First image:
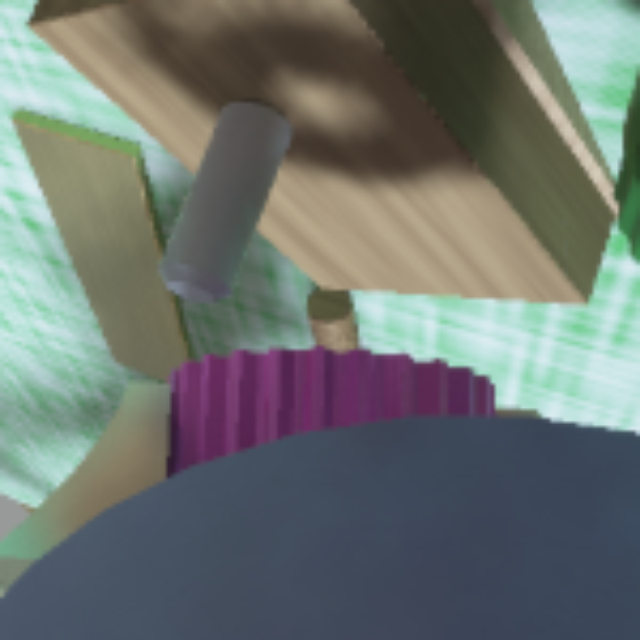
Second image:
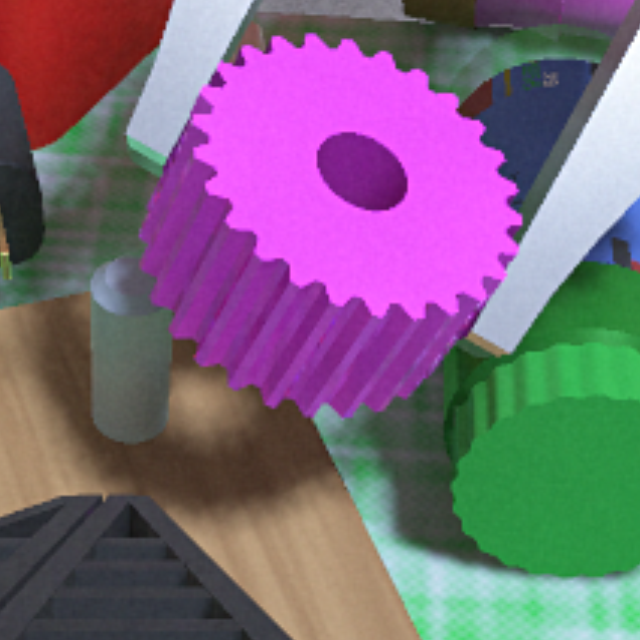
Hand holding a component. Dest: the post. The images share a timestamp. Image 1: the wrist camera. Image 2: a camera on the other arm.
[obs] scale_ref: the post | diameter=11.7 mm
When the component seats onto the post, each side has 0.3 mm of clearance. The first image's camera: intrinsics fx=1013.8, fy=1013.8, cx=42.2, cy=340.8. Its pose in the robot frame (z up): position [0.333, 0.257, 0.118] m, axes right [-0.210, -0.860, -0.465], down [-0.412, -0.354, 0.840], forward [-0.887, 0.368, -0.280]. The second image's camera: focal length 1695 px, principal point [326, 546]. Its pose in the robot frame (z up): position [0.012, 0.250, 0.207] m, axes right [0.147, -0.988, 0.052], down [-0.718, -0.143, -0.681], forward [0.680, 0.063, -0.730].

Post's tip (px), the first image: [190, 292]
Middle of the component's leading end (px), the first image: [325, 385]
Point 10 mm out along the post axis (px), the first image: [166, 352]
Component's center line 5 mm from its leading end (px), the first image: [324, 420]
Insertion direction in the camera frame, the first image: [0.38, -0.90, 0.20]
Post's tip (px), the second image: [132, 276]
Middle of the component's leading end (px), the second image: [297, 278]
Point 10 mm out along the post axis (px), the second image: [133, 223]
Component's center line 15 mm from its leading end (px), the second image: [339, 210]
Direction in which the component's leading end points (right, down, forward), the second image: [-0.37, 0.46, 0.81]
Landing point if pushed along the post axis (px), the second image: [292, 315]
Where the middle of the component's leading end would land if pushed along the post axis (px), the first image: [341, 340]
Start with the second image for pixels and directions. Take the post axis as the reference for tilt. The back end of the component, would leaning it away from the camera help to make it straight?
Yes
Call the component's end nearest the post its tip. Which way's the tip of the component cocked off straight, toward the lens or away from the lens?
Away
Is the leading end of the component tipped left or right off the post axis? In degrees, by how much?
16° left
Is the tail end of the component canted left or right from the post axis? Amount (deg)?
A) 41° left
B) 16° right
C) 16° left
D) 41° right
B
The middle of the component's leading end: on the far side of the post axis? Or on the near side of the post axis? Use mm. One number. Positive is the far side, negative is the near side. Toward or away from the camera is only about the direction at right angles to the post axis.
-5.1
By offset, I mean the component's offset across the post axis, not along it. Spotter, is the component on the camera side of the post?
Yes
